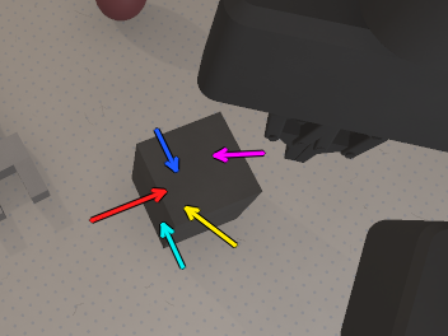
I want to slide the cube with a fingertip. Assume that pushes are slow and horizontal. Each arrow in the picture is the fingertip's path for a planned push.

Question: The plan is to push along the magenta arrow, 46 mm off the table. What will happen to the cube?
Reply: It slides, and turns counterclockwise by about 30° (seen from above).
